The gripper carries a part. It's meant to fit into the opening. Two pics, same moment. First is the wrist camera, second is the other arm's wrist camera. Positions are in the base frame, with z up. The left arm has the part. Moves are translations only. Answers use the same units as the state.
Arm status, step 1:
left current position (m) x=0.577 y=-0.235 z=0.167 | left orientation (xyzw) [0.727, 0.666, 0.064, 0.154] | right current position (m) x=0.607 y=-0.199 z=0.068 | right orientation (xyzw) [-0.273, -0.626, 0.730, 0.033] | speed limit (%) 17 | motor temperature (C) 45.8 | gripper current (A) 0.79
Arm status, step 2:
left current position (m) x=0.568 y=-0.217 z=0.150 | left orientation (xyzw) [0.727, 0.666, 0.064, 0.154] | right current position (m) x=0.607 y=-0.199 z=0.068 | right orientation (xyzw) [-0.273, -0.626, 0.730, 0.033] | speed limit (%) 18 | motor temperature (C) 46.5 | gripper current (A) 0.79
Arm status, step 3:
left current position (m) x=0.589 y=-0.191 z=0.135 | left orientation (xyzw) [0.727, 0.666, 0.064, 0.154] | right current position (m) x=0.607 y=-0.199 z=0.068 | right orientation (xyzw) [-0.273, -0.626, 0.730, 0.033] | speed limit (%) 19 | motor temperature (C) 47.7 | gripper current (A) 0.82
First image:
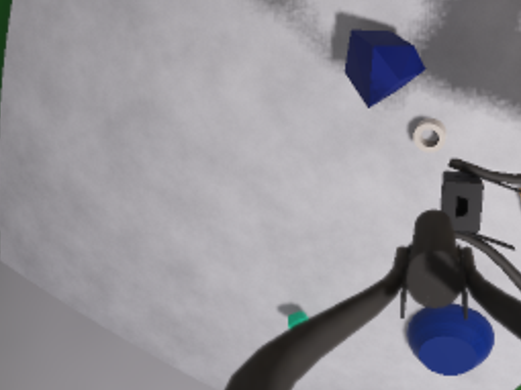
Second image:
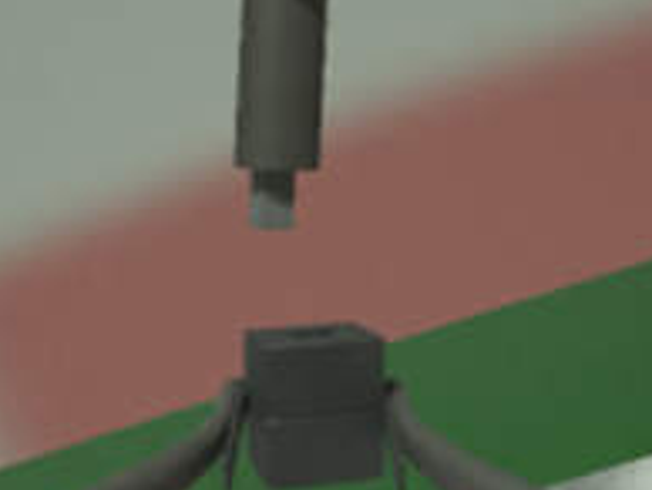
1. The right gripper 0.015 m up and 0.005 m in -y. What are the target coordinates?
x=0.607 y=-0.204 z=0.083
